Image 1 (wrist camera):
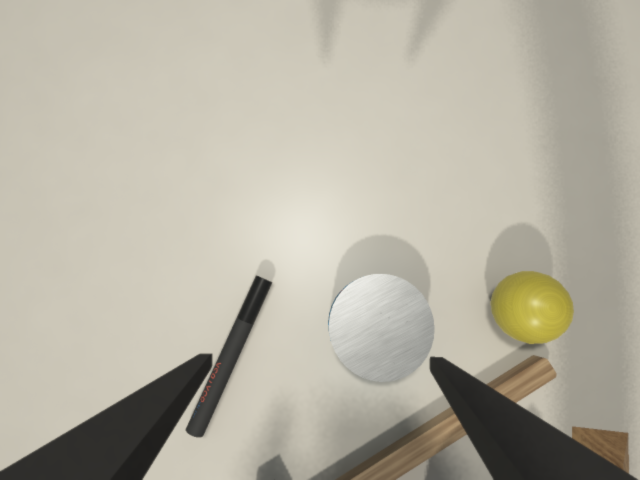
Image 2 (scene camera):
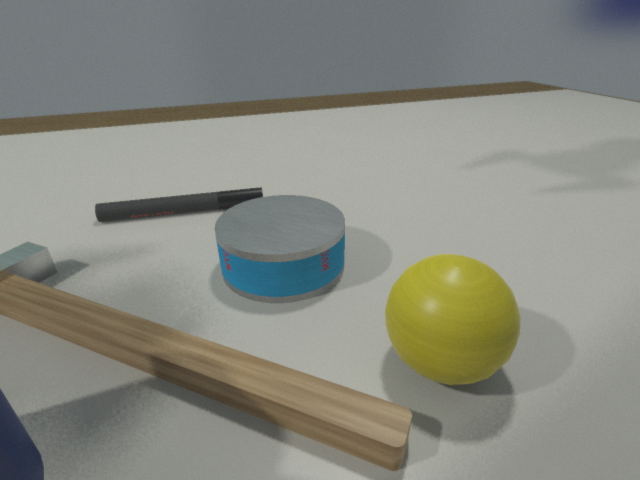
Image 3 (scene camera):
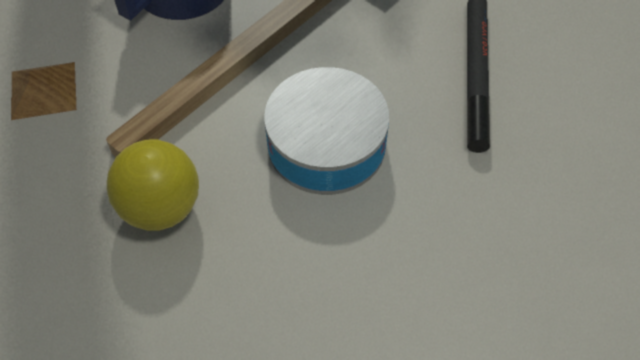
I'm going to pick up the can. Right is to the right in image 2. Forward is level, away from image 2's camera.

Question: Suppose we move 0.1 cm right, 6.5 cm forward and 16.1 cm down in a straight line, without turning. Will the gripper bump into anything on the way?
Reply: No
